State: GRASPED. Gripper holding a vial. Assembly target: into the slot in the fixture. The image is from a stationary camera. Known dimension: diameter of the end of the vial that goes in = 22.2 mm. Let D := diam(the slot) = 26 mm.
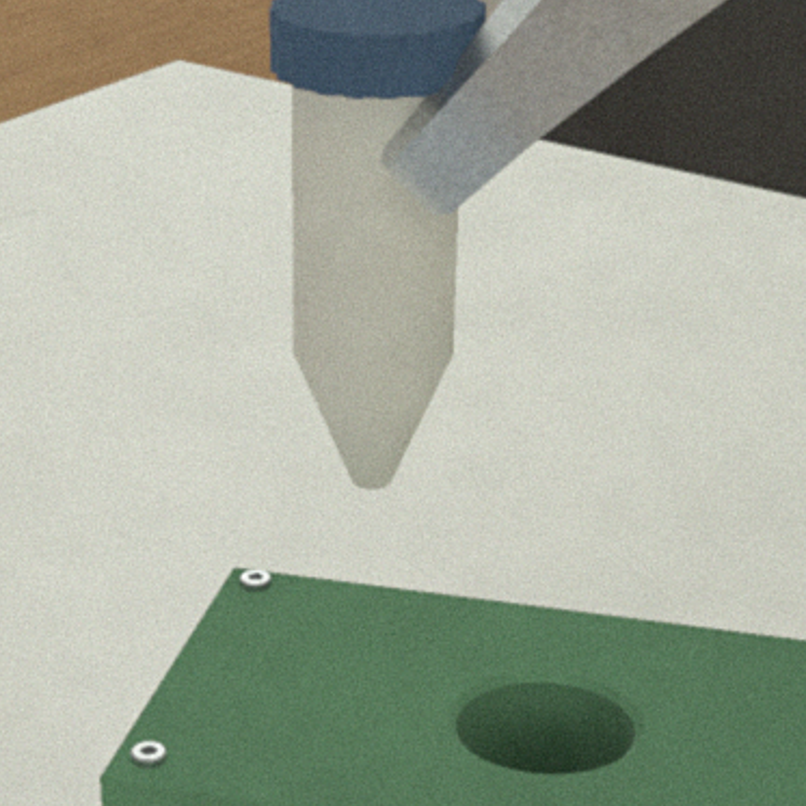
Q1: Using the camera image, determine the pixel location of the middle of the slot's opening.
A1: [545, 721]
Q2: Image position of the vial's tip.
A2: [371, 480]
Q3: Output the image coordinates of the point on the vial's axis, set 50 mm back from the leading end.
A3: [376, 137]
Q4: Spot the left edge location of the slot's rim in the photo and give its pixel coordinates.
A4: [456, 717]
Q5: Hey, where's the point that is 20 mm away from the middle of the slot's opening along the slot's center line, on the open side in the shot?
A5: [553, 600]
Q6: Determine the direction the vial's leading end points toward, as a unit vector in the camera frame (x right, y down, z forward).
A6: [0.00, 0.85, 0.52]
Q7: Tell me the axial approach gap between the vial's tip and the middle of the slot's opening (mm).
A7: 32 mm
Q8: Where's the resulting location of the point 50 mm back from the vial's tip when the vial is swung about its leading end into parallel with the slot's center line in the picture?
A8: [376, 137]
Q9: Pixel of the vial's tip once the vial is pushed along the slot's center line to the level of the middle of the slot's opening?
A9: [368, 675]
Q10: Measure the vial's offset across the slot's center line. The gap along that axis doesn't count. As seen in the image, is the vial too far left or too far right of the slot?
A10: Too far left
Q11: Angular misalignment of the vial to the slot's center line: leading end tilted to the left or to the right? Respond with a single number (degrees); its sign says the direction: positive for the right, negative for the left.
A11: 0
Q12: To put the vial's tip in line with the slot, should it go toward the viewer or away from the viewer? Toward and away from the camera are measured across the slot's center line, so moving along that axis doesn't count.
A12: Toward
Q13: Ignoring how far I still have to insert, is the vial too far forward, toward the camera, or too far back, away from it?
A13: It's too far back.
